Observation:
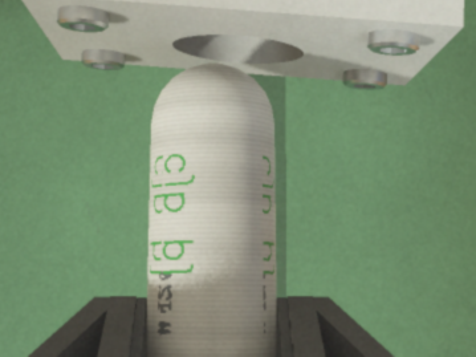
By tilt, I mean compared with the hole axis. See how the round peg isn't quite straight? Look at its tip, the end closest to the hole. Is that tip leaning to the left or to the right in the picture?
Left

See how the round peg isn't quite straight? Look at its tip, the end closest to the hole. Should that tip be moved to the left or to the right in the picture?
Right

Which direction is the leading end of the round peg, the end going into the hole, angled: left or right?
left

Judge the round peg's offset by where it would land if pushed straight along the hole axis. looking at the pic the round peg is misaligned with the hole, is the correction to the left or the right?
to the right

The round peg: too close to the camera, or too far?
Too close

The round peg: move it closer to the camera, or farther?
Farther
